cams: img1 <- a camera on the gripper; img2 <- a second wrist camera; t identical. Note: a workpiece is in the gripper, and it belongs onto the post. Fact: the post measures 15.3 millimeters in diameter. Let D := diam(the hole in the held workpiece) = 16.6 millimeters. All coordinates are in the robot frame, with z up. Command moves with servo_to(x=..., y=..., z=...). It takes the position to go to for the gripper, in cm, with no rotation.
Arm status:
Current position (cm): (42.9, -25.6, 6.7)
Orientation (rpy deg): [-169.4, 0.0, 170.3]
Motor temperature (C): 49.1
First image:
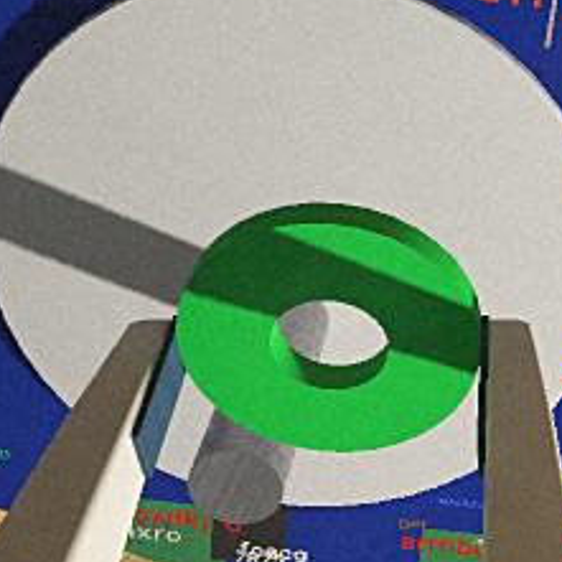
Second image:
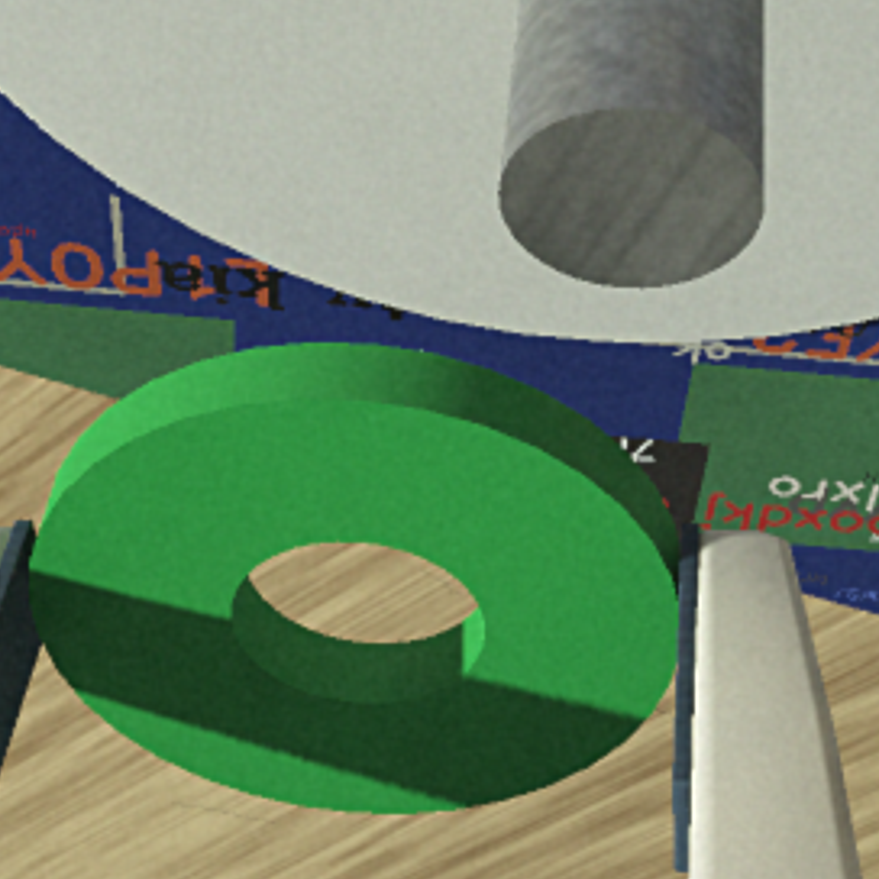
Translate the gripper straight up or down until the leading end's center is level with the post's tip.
servo_to(x=42.9, y=-25.6, z=6.4)
